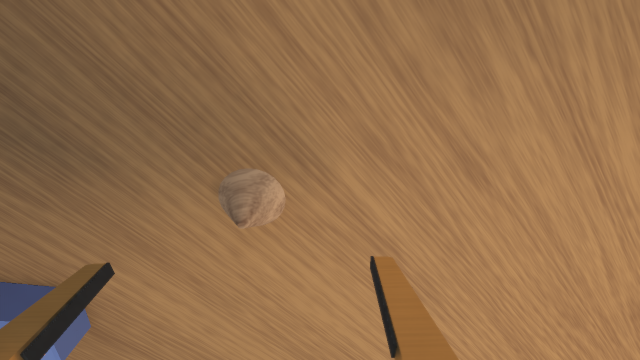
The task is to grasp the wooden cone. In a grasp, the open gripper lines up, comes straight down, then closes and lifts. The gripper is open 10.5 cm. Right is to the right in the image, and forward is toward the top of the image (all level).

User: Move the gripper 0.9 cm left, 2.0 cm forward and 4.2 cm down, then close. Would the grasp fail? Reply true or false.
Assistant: true
